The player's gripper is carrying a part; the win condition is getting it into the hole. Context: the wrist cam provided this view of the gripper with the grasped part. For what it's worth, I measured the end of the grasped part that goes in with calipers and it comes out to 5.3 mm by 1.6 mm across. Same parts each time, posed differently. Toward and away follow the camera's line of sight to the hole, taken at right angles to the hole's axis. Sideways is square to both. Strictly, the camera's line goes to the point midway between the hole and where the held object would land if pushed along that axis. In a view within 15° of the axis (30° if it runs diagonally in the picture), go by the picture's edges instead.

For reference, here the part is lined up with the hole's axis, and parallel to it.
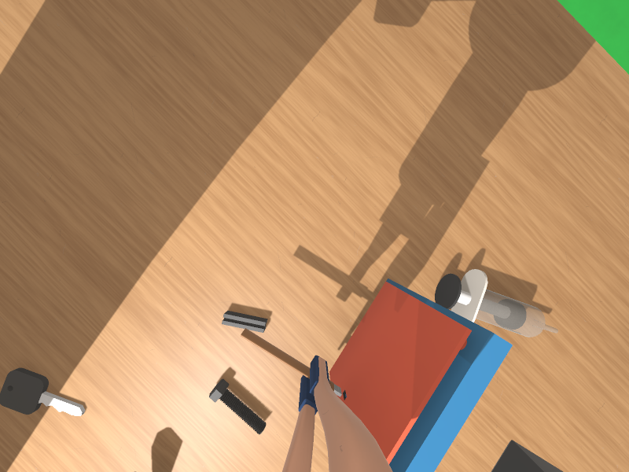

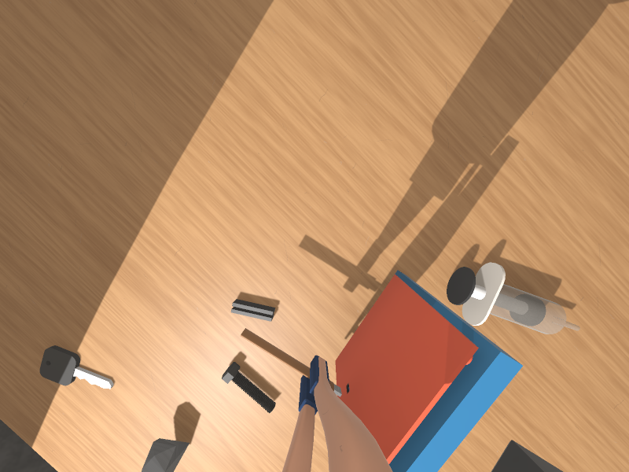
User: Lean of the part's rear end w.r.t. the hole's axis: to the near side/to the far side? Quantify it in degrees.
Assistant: 0°
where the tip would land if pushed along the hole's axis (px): (345, 395)

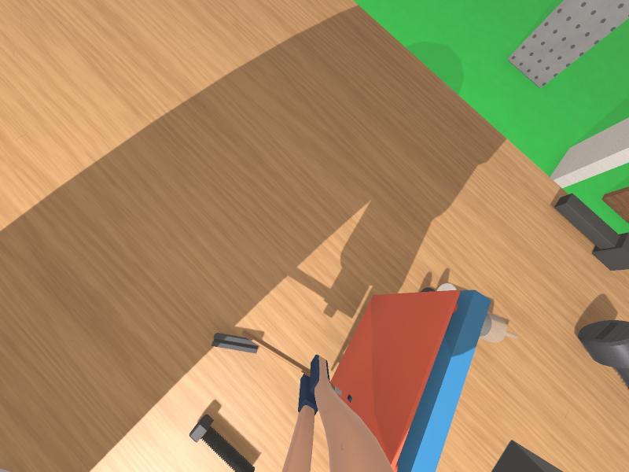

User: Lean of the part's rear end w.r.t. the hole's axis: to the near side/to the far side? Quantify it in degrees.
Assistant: 0°
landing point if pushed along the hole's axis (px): (349, 398)

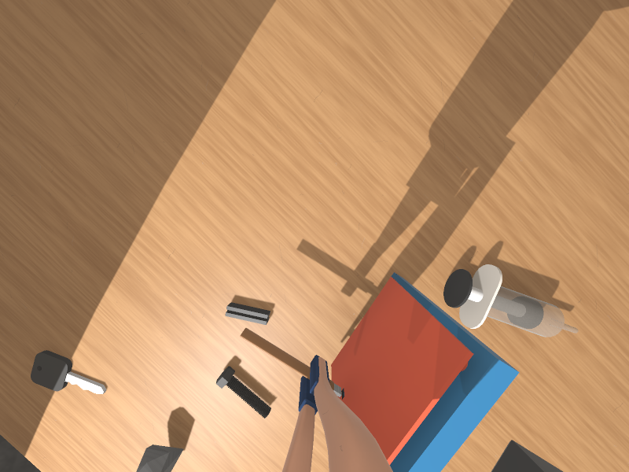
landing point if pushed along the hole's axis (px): (342, 393)

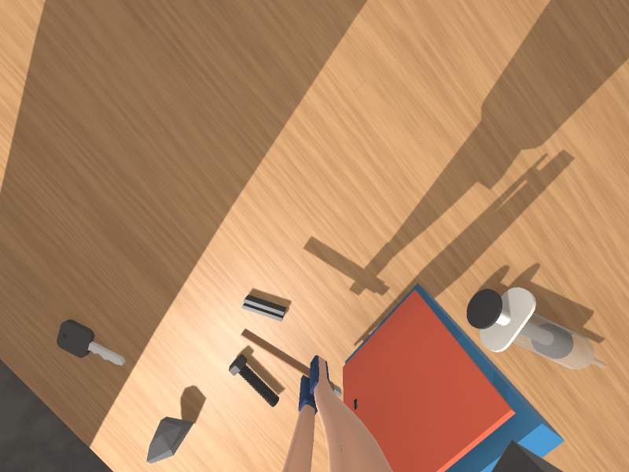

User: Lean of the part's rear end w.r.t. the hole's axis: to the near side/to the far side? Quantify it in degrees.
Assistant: 3° to the far side
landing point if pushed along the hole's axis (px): (355, 403)

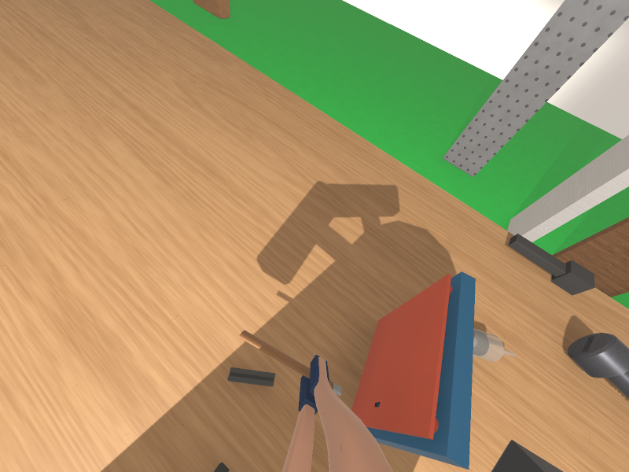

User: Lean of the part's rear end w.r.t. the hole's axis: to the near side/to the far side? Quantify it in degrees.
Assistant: 0°
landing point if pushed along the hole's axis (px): (378, 413)

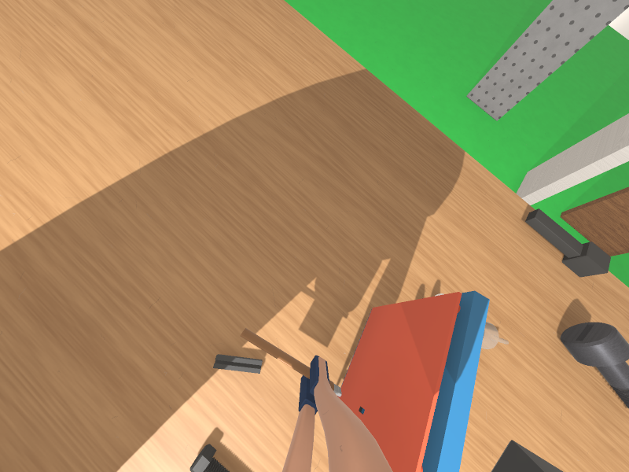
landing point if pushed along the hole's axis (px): (363, 405)

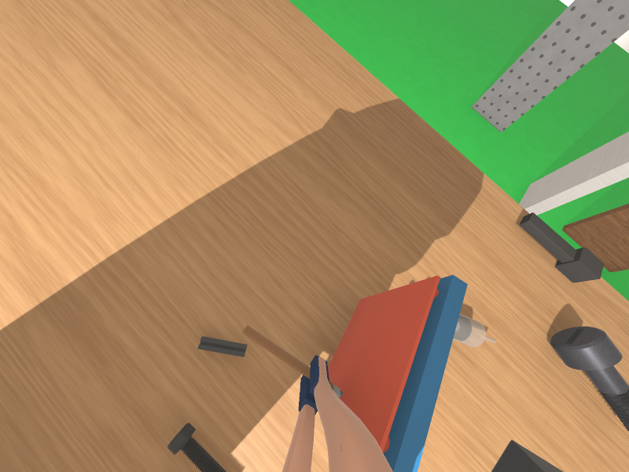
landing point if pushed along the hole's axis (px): (340, 393)
